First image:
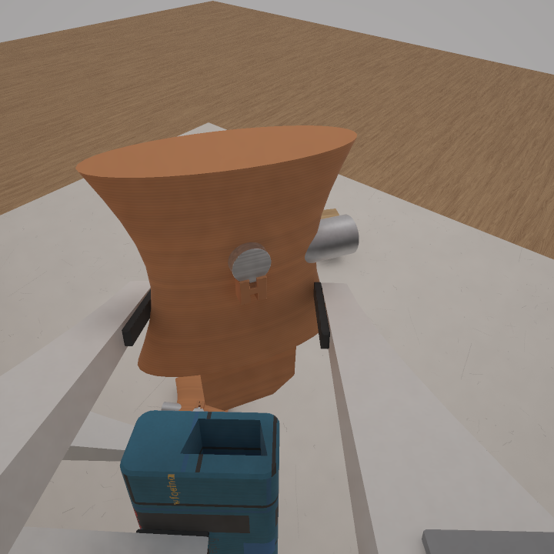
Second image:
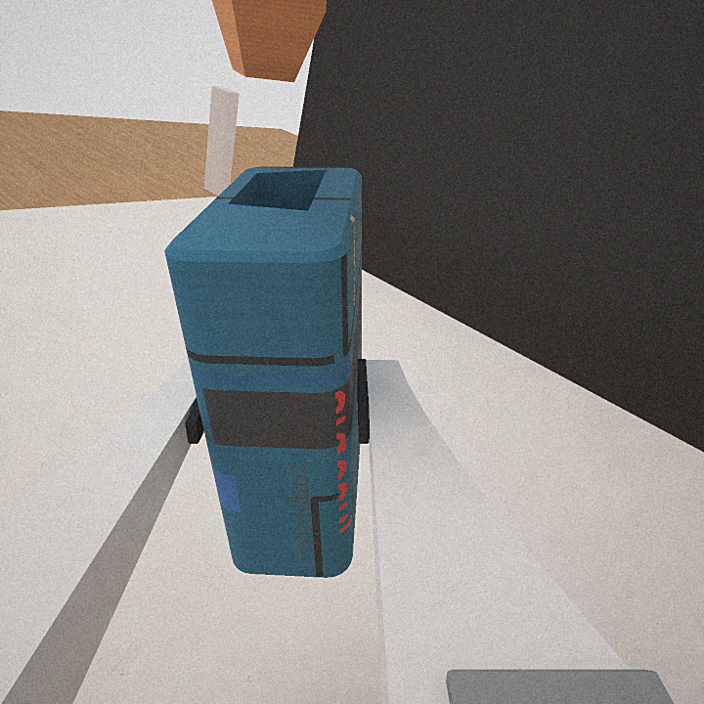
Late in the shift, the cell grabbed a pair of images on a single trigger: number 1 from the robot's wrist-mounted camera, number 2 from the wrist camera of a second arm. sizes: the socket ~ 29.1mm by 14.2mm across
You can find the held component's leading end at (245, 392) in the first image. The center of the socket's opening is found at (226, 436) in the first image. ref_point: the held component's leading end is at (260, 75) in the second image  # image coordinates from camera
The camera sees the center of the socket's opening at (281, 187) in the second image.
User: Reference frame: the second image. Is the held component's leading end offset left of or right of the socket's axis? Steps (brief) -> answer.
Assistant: Tip at (260, 75), socket at (281, 187)
Gap along the axis ≈ 18.0 mm
Pushed straight in, it lands at (270, 178)
Its miss has a component of 9.8 px left
Scale that way ≈ 5.22 px/mm
Offset = 9.8 / 5.22 = 1.9 mm
=> left

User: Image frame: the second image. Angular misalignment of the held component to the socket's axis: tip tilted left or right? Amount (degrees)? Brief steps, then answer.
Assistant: Tip at (260, 75)
10 mm back along its center line: (261, 8)
If it were straight, that would be at (254, 7)
The difference has a component of 7.0 px right
At about 5.98 px/mm, that's 7.0 / 5.98 = 1.2 mm
Its tail end leans asin(1.2 / 10) = 7° that way, so its tip points left
=> left, 7°

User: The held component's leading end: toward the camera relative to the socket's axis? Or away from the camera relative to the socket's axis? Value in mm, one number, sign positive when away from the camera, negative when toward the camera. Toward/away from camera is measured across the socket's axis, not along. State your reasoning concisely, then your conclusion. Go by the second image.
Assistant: The second image: tip at (260, 75), socket at (281, 187)
The first image: tip at (245, 392), socket at (226, 436)
Let g be the gap along the axis, d the offset away from the second image's camera, and s the offset to the right in the second image
s ≈ -1.9 mm
In the second image it looks 19.3 mm out along the axis: 0.97 g + 0.24 d = 19.3
In the first image it looks 7.4 mm across the axis (right is positive): 1.0 d = 7.4
Solving: g = 18.1 mm, d = 7.4 mm
=> +7.4

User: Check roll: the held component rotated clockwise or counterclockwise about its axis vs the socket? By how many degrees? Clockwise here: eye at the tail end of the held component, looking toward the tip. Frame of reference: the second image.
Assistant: counterclockwise, 24°
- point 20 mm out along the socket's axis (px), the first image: (222, 395)
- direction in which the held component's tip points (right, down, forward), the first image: [-0.01, 0.79, 0.62]
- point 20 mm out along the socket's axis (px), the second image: (270, 64)
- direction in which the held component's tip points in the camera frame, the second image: [-0.11, 0.84, 0.53]
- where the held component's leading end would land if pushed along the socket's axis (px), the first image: (247, 428)

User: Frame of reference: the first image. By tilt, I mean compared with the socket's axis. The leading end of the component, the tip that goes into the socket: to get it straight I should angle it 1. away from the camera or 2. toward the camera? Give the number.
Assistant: 2
